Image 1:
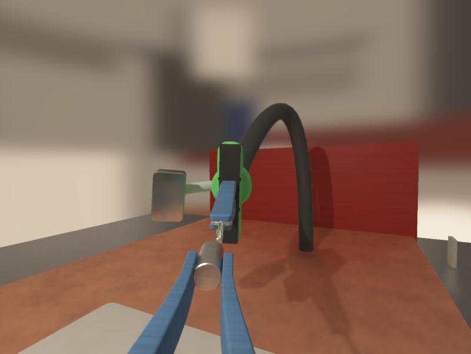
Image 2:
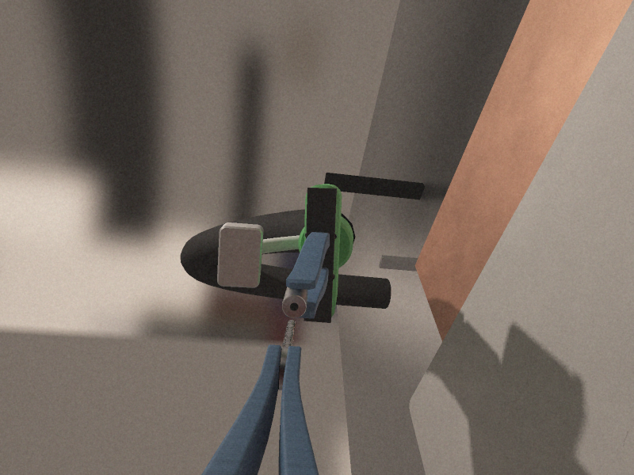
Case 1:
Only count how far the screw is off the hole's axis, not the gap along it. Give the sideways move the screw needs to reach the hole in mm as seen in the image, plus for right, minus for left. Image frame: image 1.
-2.7 mm
